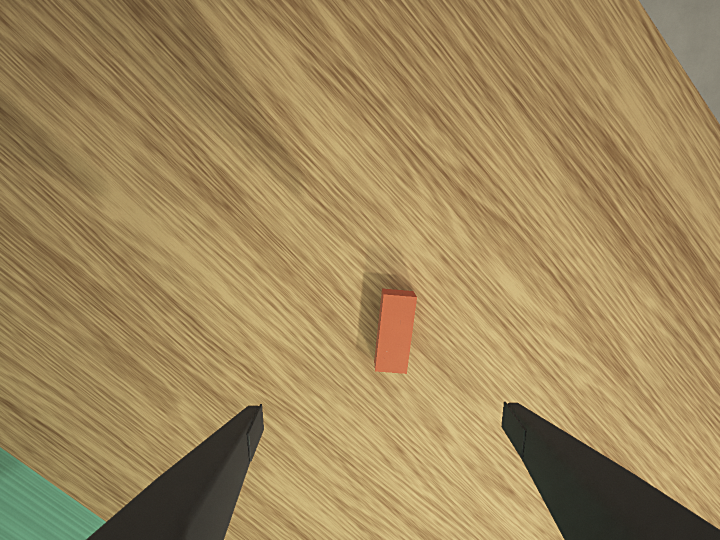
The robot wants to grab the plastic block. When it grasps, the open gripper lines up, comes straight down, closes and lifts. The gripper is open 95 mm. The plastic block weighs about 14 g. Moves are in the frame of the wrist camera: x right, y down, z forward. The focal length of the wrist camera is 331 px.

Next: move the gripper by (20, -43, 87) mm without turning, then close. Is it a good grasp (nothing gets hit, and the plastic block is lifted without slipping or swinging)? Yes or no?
Yes

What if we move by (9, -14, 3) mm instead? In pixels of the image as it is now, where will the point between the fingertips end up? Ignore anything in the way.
(403, 376)

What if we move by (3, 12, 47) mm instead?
(382, 399)

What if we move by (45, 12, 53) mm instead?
(458, 394)

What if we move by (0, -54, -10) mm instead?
(385, 281)
